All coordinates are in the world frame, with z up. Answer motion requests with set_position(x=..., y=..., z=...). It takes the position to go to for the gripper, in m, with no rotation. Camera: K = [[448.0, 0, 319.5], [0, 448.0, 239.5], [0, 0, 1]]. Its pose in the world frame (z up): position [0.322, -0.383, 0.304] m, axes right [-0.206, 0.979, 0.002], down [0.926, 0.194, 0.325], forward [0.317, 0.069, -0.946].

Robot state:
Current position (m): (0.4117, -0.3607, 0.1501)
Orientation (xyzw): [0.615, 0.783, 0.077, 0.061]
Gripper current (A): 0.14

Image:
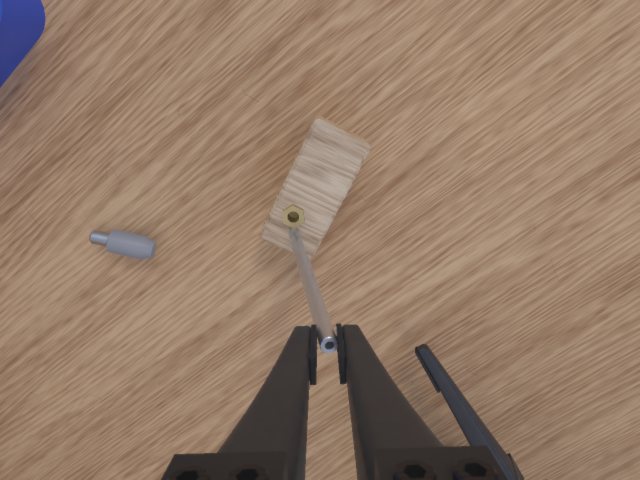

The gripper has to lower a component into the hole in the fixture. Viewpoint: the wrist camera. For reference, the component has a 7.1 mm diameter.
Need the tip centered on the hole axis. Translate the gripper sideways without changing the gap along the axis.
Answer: set_position(x=0.4016, y=-0.3631, z=0.1501)
